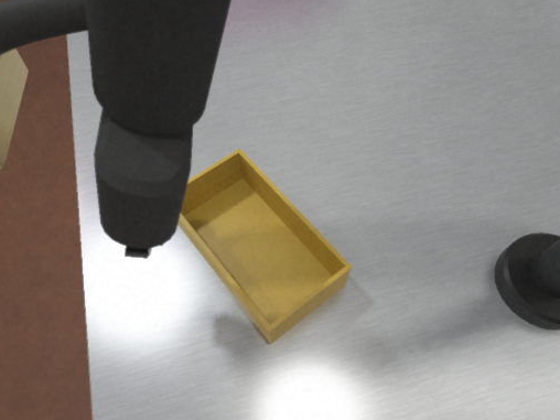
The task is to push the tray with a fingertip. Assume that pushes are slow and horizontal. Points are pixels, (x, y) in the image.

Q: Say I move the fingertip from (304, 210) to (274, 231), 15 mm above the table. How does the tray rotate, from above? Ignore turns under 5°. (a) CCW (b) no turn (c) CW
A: b
